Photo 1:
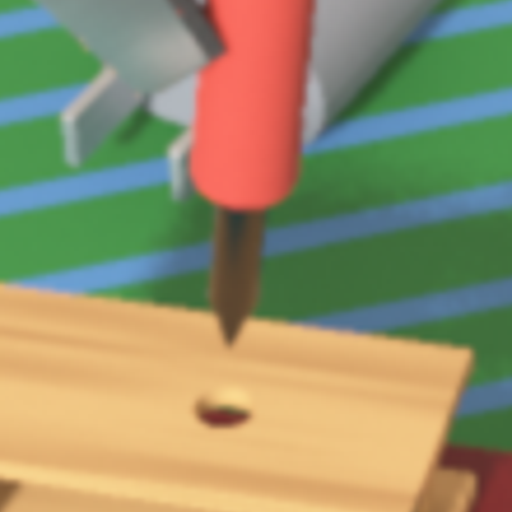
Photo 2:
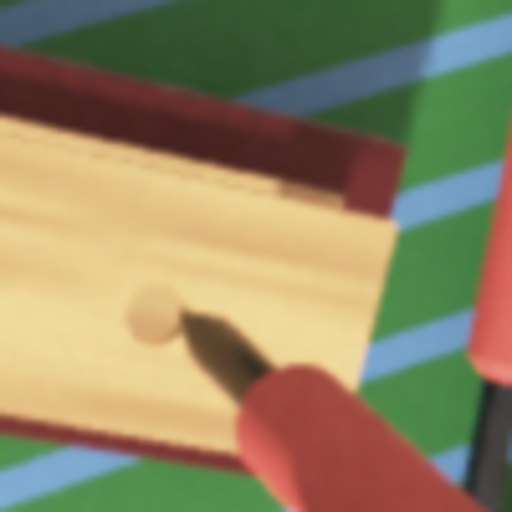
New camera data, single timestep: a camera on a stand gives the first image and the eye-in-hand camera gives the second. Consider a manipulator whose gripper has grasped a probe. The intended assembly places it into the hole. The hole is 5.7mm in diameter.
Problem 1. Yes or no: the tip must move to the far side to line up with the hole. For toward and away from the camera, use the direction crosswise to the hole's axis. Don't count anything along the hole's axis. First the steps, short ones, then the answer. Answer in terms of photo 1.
Photo 1: tip at (229, 345), hole at (224, 408)
Photo 2: tip at (182, 312), hole at (157, 314)
Let g be the gap along the axis, d the offset away from photo 1's camera, and s the offset to the right in photo 1
s ≈ 0.8 mm
In photo 1 it looks 5.6 mm out along the axis: 0.75 g + 0.66 d = 5.6
In photo 2 it looks 1.5 mm out along the axis: 0.31 g - 0.71 d + 0.63 s = 1.5
Solving: g = 6.3 mm, d = 1.3 mm
So: no
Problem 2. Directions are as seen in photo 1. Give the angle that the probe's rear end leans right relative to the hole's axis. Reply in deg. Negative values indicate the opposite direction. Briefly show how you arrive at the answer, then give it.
Tip at (229, 345)
30 mm back along its center line: (249, 117)
If it were straight, that would be at (211, 82)
The difference has a component of 35.5 px right
At about 11.65 px/mm, that's 35.5 / 11.65 = 3.0 mm
Its rear end leans asin(3.0 / 30) = 6° that way, so its tip points left
So: +6
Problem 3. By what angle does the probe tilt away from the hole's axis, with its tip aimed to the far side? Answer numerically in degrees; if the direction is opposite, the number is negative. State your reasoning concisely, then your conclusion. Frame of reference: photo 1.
Tip at (229, 345)
30 mm back along its center line: (249, 117)
If it were straight, that would be at (211, 82)
The difference has a component of 33.7 px to the near side
At about 7.18 px/mm, that's 33.7 / 7.18 = 4.7 mm
Its rear end leans asin(4.7 / 30) = 9° that way, so its tip points to the far side
So: +9
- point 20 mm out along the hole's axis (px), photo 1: (212, 238)
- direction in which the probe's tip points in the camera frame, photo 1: [0.00, 0.62, 0.78]
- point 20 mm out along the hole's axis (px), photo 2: (216, 368)
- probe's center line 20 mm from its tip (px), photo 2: (273, 402)
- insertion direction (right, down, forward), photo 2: [-0.37, -0.23, 0.90]
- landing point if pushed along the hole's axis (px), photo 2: (165, 297)
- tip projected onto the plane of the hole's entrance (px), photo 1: (232, 397)
